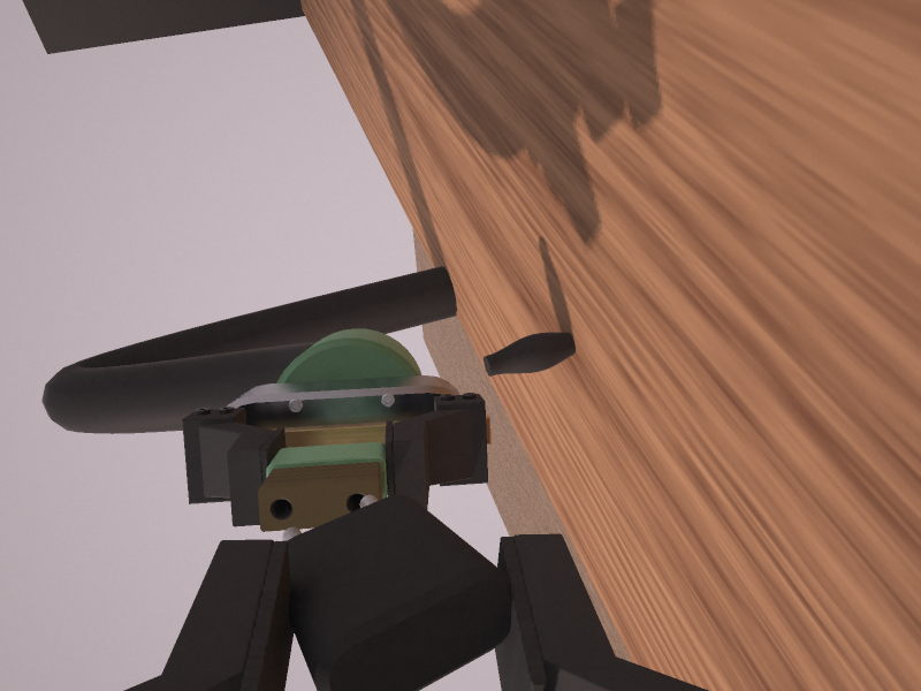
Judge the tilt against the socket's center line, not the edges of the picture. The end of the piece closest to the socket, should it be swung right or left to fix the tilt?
It should be swung right.
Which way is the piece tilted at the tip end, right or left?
Left
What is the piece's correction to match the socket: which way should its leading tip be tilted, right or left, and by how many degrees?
Right, 18 degrees
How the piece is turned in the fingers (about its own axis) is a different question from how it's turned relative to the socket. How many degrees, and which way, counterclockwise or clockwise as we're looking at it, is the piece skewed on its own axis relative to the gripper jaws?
17 degrees counterclockwise
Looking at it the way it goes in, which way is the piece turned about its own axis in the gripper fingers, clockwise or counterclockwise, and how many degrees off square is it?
17° counterclockwise
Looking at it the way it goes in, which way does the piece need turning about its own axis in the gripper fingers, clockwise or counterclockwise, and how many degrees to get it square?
17° clockwise
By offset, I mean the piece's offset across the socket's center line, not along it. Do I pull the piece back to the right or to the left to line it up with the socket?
left
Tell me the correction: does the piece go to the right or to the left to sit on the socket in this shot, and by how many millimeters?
To the left, 3.5 millimeters
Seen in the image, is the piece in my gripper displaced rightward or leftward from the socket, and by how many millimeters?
Rightward, 3.5 mm
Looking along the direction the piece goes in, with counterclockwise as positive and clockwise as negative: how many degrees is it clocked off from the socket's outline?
13°
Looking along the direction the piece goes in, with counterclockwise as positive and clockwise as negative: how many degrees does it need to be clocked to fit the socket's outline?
-13°
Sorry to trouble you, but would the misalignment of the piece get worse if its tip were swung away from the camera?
Yes
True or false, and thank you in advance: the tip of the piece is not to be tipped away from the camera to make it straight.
True
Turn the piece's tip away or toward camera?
toward
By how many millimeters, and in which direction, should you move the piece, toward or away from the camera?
2.0 mm away from the camera
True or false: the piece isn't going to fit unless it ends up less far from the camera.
False
